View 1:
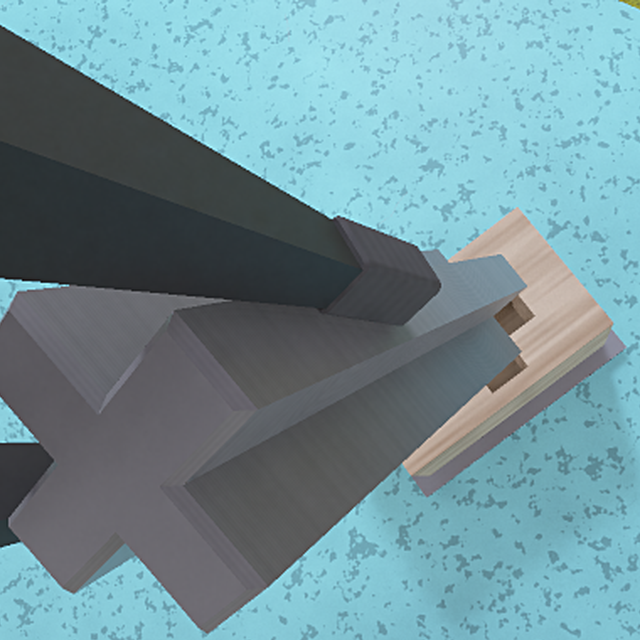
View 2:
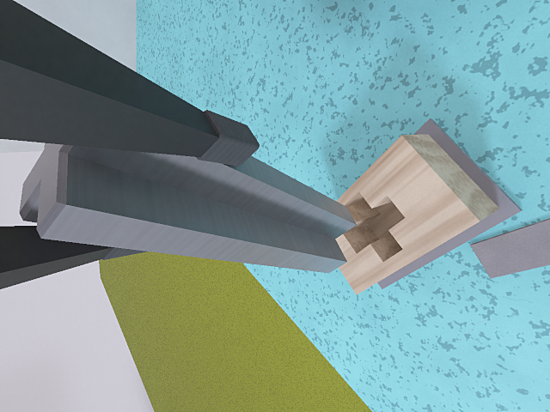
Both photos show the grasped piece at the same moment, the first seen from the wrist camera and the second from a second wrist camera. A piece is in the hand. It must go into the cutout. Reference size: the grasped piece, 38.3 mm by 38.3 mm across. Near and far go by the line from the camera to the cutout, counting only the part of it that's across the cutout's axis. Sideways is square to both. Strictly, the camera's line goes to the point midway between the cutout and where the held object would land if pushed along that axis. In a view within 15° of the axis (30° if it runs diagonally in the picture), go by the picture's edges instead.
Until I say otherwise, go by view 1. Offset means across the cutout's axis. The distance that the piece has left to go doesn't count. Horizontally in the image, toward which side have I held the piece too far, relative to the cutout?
The right.
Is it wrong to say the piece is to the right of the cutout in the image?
No
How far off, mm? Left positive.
-2.7 mm
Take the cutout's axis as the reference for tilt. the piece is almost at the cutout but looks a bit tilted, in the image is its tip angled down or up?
its tip is angled up.
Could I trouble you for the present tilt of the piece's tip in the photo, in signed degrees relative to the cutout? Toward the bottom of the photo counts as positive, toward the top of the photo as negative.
-23°
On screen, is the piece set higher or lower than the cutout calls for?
lower
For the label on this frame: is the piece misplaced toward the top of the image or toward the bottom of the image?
Bottom
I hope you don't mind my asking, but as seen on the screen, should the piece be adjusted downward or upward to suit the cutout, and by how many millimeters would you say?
Upward, 3.9 mm
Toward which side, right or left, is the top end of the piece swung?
left
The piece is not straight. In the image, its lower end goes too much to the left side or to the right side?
right
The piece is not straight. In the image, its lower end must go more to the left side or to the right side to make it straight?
left
